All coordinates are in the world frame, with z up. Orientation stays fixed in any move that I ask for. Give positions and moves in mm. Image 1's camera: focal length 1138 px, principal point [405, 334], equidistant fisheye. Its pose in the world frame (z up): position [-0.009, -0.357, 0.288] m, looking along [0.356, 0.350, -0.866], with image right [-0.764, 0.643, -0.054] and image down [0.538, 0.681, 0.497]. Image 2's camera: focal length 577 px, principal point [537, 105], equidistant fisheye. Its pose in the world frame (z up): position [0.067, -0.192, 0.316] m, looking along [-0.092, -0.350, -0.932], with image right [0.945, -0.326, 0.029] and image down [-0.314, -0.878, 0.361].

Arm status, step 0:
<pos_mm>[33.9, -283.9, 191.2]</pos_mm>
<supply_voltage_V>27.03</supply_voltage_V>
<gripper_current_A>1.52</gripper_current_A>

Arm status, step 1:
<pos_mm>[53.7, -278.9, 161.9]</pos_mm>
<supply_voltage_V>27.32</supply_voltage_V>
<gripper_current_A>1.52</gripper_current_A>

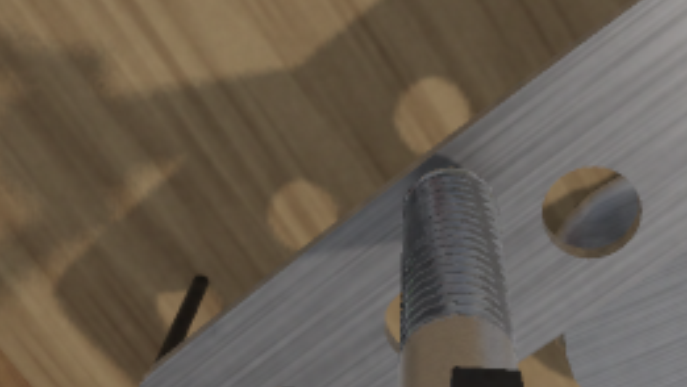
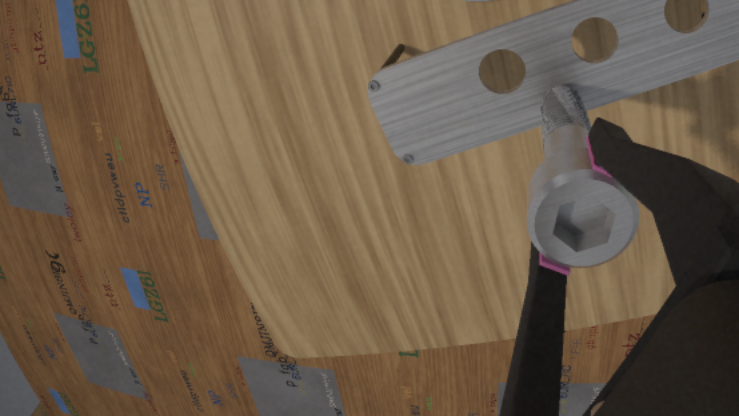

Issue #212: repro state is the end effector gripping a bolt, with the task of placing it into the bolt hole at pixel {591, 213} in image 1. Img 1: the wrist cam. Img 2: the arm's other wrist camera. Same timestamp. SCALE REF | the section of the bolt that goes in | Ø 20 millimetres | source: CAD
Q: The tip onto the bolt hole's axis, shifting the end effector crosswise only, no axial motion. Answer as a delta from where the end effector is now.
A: [-20.9, 22.1, 0.0]
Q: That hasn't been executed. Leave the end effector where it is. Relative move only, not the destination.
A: [0.0, 0.0, 0.0]
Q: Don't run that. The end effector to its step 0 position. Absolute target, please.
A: [33.9, -283.9, 191.2]
